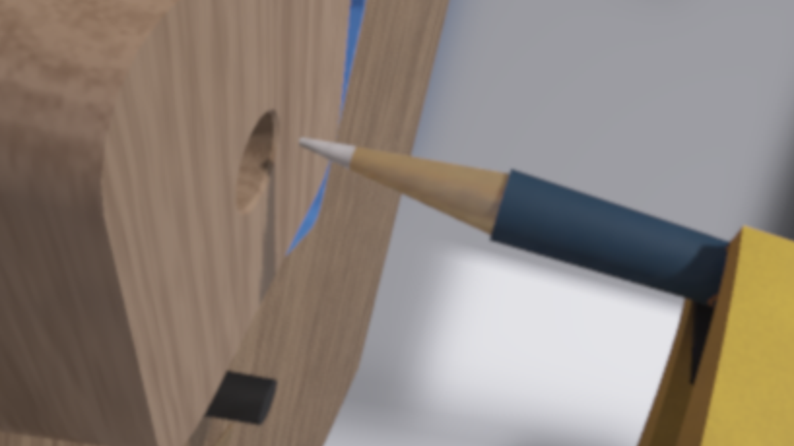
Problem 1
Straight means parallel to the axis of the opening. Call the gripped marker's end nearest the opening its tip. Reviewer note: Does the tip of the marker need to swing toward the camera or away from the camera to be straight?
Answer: The tip needs to swing 2.0° toward the camera.

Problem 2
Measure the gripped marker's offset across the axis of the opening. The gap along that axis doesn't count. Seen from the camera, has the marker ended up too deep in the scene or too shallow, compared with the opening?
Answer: Too deep

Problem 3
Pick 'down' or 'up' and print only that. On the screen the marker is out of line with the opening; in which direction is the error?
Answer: up

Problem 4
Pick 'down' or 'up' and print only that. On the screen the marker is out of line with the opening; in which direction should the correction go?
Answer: down
